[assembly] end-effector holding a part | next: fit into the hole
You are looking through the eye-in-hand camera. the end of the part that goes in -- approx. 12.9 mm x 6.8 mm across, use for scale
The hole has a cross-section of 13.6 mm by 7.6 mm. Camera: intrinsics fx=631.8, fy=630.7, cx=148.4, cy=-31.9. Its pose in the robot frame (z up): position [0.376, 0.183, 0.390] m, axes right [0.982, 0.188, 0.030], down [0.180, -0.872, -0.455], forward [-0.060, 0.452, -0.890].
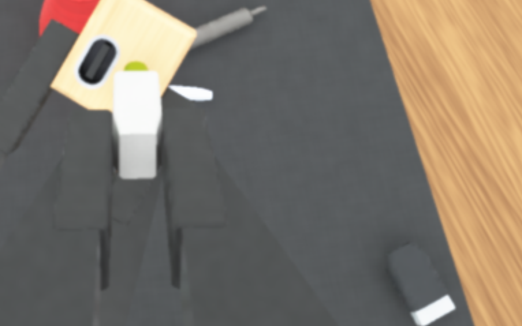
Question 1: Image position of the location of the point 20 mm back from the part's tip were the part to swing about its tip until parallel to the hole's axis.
(128, 97)

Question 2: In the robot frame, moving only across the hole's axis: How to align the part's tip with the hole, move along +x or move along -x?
-x

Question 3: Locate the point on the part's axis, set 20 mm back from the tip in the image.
(136, 122)

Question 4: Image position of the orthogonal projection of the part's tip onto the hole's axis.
(95, 63)

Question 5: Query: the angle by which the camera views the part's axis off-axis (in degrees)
29

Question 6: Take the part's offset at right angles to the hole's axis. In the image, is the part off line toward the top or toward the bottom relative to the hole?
Toward the bottom

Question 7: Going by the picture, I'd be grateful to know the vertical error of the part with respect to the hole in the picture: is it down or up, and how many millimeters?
Down, 4.8 mm

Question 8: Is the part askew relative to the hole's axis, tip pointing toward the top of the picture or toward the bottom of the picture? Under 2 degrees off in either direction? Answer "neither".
up

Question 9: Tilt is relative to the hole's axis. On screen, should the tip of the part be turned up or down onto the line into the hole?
down

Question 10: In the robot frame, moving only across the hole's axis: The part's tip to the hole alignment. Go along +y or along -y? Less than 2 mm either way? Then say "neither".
+y

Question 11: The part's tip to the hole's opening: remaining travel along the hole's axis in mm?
Unclear when looking along the axis: about 0 to 17 mm. A look from the side would settle it.

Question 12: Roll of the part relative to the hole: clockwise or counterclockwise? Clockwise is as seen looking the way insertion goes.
counterclockwise

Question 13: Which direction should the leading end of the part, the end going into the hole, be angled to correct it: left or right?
right

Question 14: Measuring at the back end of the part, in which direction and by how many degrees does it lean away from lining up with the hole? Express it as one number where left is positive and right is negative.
-5°

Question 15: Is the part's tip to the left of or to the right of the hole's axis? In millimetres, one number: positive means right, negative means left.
+10.9

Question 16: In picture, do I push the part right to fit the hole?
No

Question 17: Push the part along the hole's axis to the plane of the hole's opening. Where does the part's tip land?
(136, 79)

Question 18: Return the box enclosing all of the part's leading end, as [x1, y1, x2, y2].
[123, 60, 148, 102]

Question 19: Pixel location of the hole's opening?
(97, 61)

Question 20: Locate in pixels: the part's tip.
(135, 82)

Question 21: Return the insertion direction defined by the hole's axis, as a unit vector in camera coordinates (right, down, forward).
[0.06, 0.00, 1.00]

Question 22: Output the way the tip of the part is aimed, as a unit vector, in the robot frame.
[-0.15, 0.70, -0.70]

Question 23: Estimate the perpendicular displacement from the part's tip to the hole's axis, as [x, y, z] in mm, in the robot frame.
[-11.6, 2.5, 1.3]

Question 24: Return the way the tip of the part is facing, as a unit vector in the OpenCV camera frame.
[-0.03, -0.32, 0.95]

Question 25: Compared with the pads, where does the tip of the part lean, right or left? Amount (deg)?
0 degrees

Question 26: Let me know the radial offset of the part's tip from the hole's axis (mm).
12.0
